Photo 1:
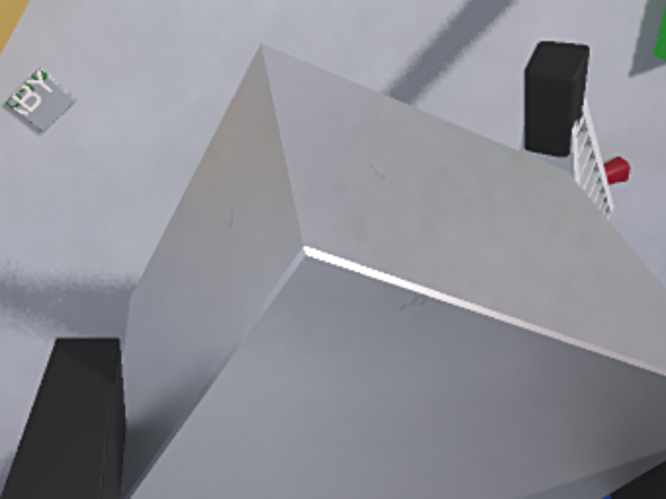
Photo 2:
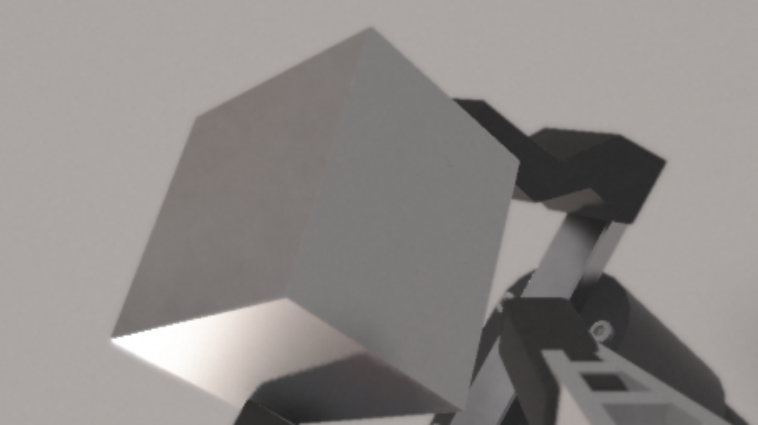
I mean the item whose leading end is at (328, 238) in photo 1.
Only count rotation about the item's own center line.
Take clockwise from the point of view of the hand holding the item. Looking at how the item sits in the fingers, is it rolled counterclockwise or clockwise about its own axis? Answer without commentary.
clockwise
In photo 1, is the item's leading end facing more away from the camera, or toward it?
away
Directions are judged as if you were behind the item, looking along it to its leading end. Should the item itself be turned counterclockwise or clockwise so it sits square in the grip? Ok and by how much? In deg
22.1° counterclockwise
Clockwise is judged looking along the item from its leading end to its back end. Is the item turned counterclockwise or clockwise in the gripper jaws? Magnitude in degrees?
22.1° counterclockwise
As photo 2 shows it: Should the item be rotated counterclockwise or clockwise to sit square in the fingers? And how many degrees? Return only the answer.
22.1° clockwise
